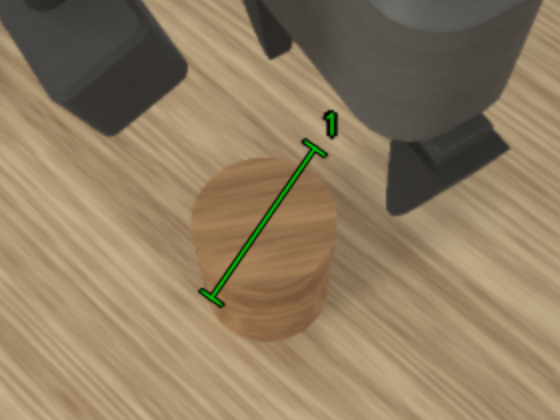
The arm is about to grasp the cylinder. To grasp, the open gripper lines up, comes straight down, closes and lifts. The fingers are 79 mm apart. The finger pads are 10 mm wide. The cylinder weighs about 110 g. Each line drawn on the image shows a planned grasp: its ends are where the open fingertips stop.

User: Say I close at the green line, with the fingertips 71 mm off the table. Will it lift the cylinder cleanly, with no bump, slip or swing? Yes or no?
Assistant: No
